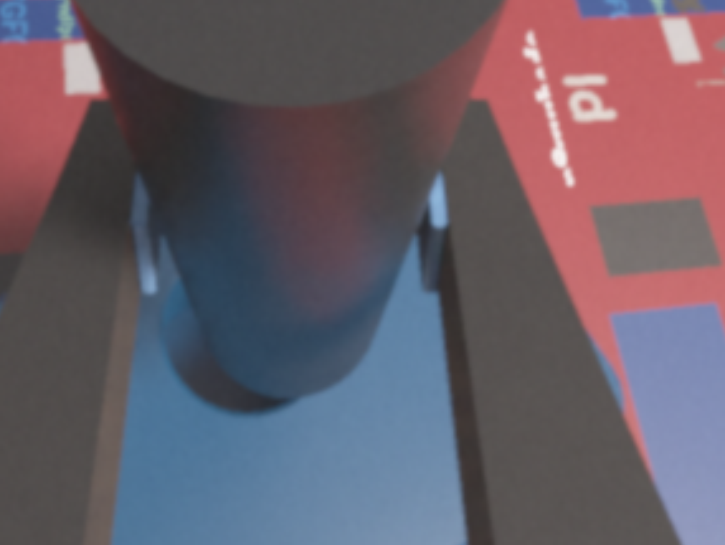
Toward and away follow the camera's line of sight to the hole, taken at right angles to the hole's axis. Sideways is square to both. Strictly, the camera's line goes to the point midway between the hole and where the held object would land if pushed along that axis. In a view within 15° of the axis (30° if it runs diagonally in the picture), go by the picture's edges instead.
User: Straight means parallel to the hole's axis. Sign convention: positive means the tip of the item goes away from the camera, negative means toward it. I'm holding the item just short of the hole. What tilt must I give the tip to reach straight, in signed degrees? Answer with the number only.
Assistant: -9
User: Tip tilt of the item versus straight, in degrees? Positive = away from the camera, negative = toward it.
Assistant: +9°
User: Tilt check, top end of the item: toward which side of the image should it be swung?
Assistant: Right
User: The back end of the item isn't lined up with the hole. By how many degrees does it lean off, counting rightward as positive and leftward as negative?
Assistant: -7°
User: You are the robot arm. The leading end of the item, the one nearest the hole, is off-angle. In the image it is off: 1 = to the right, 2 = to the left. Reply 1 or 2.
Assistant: 1
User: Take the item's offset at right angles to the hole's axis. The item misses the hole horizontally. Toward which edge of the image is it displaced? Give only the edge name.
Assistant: right
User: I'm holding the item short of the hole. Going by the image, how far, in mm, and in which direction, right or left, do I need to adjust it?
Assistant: 4 mm, left
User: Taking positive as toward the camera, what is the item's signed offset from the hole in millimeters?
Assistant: +6 mm
